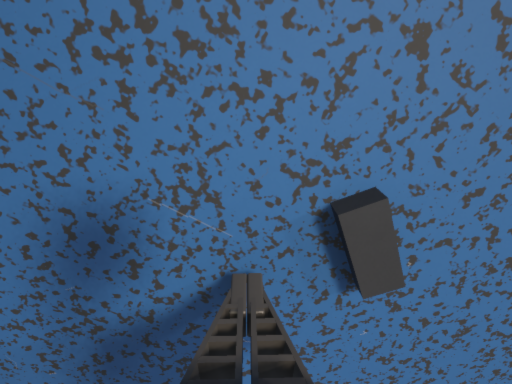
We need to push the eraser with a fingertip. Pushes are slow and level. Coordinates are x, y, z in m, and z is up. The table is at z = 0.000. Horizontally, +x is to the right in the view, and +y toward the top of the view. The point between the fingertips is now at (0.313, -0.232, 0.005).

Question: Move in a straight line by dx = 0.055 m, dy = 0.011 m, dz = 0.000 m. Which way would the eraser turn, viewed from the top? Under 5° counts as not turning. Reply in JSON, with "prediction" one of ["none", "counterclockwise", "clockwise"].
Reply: {"prediction": "counterclockwise"}
